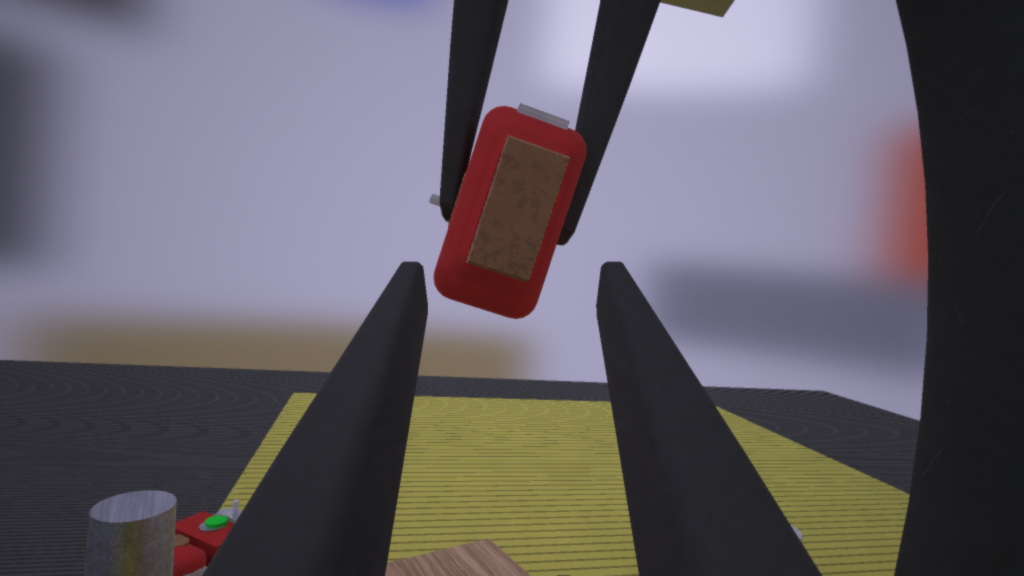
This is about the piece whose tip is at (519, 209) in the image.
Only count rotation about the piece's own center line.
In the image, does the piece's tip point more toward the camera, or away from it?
toward
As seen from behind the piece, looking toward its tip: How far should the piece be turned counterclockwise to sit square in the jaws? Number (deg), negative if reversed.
-6
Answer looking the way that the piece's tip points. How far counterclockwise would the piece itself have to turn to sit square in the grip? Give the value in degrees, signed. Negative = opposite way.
-6
